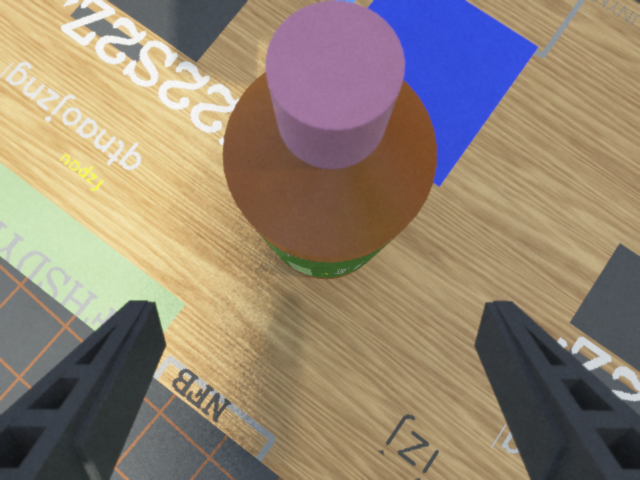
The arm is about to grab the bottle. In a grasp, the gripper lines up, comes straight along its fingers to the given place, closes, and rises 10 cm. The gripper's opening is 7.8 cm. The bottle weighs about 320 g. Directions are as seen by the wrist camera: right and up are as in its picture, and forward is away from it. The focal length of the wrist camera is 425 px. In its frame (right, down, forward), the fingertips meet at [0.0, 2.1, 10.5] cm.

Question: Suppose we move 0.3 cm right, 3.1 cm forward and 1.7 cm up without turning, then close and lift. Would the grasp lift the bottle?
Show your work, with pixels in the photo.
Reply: Open fingertips: [208, 249] and [453, 249]
Their height above the table: 10.6 cm
Way in: clear.
The fingers overlap it by 0.8 cm from their tips.
They meet a corner or a slope.
That's too steep for friction to hold.
Answer: No.
